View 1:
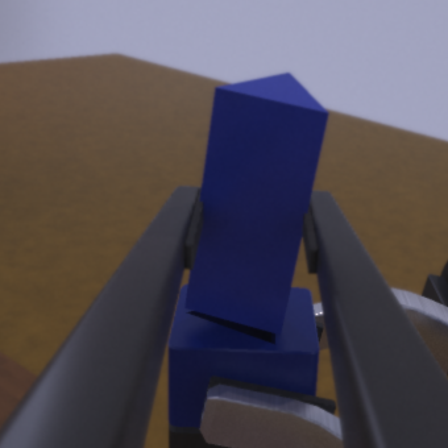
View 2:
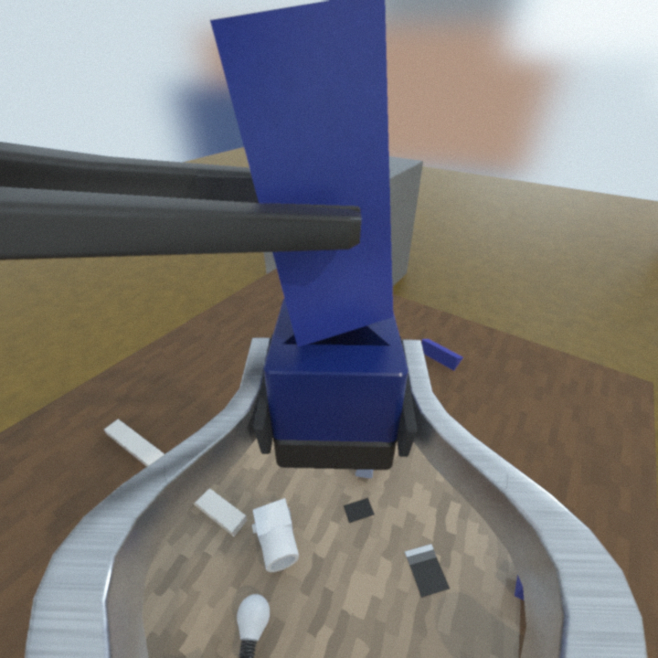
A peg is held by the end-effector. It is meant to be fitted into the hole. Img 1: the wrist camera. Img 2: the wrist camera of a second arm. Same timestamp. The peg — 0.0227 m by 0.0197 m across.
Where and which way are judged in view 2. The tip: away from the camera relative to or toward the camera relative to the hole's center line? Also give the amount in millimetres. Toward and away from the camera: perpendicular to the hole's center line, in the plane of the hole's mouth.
away, 1.5 mm
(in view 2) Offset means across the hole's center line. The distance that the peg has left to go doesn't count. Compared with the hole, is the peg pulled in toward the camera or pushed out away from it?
Pushed out
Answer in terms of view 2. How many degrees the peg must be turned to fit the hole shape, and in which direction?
18° clockwise
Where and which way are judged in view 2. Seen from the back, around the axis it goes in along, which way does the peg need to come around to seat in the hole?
Clockwise
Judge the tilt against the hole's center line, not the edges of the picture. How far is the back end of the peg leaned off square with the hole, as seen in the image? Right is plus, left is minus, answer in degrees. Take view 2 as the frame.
-8°
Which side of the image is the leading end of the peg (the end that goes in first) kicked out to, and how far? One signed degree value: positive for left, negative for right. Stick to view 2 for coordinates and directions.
-8°
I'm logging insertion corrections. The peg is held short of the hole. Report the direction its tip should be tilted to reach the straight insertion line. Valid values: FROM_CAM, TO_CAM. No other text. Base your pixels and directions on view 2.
TO_CAM
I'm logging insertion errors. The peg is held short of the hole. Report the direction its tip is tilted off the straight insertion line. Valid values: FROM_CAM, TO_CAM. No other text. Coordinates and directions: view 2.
FROM_CAM
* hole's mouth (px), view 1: [245, 314]
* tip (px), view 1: [239, 304]
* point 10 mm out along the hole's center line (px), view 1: [246, 276]
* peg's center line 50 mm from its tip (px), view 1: [274, 108]
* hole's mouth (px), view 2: [336, 327]
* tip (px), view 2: [337, 315]
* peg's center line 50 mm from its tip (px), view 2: [295, 47]
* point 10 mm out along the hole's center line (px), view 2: [336, 290]
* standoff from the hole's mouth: 2.5 mm
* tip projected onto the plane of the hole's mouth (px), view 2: [337, 324]
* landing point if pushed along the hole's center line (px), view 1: [238, 314]
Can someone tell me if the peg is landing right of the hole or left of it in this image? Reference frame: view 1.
It's landing left of it.
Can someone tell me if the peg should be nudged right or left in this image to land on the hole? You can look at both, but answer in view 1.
It should be nudged right.
